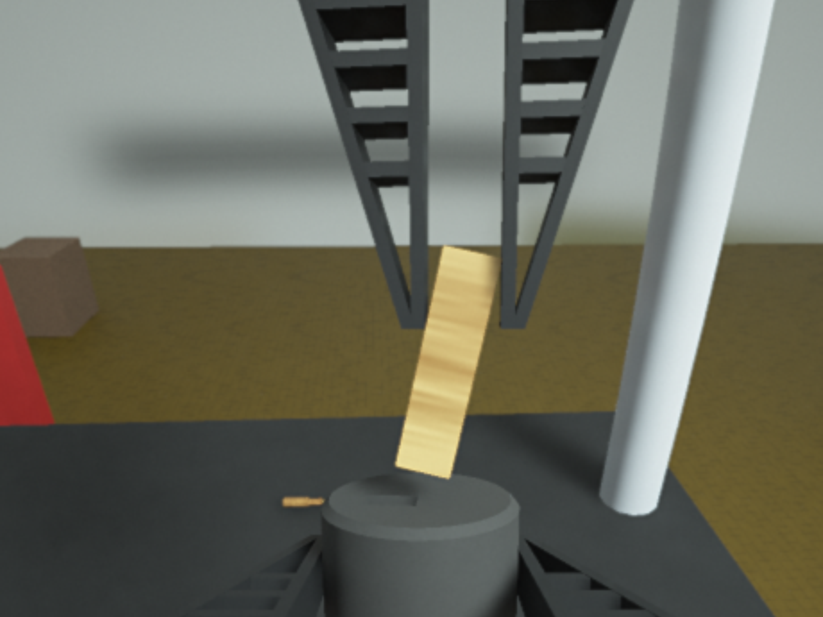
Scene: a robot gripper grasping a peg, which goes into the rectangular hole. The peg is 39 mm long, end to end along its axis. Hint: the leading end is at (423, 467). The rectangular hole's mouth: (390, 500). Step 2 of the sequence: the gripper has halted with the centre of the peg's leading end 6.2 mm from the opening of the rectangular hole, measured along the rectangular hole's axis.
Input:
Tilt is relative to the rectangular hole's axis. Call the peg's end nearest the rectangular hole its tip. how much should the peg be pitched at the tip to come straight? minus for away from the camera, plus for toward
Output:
+3.2°
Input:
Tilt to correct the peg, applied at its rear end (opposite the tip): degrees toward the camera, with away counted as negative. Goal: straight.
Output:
-3.2°
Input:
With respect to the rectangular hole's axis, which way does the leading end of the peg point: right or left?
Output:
Left
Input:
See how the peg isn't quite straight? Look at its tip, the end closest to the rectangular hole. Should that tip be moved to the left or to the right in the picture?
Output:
Right
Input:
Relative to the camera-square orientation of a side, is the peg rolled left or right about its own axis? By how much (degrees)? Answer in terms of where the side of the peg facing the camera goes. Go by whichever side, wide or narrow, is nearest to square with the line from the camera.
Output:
Left, 1.6°
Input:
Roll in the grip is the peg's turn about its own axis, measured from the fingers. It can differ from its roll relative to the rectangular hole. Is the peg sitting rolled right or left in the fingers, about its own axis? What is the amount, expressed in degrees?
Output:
Left, 0.2°
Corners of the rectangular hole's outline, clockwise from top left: (366, 494), (418, 496), (415, 505), (360, 504)
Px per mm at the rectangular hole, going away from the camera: 1.7
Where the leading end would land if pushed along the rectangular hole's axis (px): (423, 500)
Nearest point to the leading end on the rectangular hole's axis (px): (389, 467)
